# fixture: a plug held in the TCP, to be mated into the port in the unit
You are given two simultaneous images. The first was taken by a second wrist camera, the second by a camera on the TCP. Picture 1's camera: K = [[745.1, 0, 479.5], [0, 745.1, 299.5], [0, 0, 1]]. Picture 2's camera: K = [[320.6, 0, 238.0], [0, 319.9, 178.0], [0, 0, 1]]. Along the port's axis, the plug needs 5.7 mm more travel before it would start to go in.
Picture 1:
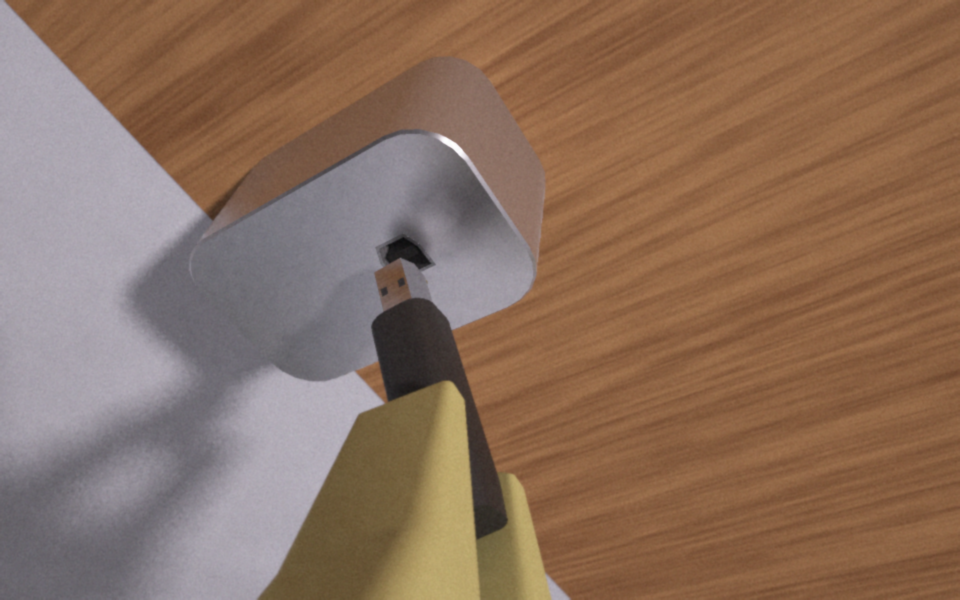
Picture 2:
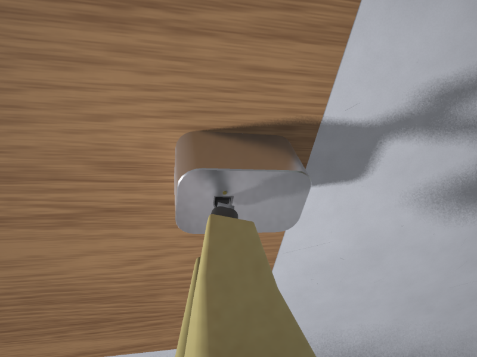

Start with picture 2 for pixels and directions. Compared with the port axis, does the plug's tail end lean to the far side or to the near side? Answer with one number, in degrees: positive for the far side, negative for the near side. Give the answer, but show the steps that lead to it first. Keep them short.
If it were straight, the plug would be seen about 44° from end-on
It's seen about 21° from end-on
Its tail end leans 44 - 21 = 23° to the near side, so its tip points to the far side
Final answer: -23

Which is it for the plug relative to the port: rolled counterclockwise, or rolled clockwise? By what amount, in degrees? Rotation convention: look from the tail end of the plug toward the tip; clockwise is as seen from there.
Clockwise, 7°

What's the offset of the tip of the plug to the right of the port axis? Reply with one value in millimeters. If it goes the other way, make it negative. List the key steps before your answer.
Tip at (224, 210), port at (222, 202)
Gap along the axis ≈ 5.7 mm
Pushed straight in, it lands at (222, 202)
Its miss has a component of 0.1 px left
Scale that way ≈ 2.05 px/mm
Offset = 0.1 / 2.05 = 0.0 mm
Final answer: 0.0

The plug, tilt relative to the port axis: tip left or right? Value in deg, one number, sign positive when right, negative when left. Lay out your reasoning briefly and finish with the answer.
Tip at (224, 210)
10 mm back along its center line: (223, 218)
If it were straight, that would be at (227, 225)
The difference has a component of 2.5 px left
At about 2.24 px/mm, that's 2.5 / 2.24 = 1.1 mm
Its tail end leans asin(1.1 / 10) = 6° that way, so its tip points right
Final answer: 6
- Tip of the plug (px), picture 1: (396, 274)
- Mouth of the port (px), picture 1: (402, 257)
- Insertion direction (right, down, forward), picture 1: [0.12, -0.62, 0.78]
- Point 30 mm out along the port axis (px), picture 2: (232, 250)
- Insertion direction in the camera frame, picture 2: [-0.17, -0.60, 0.78]
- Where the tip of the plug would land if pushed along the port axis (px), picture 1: (402, 257)

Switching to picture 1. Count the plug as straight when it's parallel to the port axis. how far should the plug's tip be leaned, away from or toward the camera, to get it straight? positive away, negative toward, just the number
+3°

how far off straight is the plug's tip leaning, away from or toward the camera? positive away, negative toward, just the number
-3°

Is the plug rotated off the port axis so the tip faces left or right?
Left

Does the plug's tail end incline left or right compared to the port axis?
Right
